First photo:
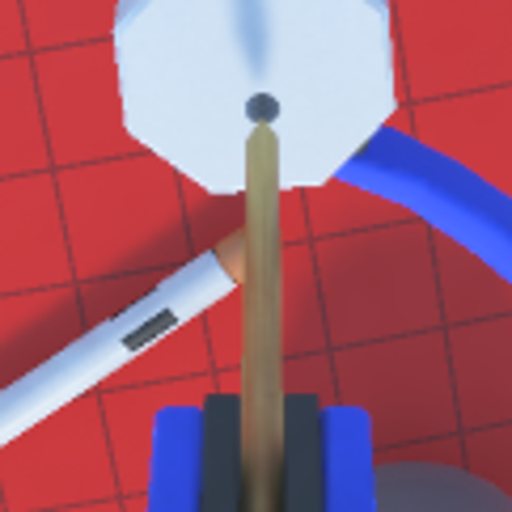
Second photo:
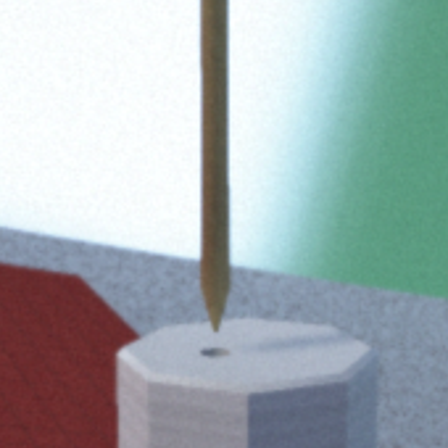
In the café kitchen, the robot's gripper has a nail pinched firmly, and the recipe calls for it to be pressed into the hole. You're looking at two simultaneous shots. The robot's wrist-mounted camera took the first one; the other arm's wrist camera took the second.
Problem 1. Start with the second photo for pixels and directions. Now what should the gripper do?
It's lined up and straight, so push it straight in.
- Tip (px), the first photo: (262, 119)
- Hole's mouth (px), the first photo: (262, 109)
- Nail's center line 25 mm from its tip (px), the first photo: (262, 273)
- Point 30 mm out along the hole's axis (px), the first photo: (262, 294)
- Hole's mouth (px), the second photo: (215, 352)
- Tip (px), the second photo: (215, 332)
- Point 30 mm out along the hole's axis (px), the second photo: (214, 38)
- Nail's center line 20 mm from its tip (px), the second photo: (214, 123)
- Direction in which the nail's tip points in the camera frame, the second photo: [0.00, 0.99, 0.14]
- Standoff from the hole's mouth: 2 mm
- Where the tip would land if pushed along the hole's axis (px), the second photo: (215, 352)
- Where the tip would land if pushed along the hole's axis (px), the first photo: (262, 109)
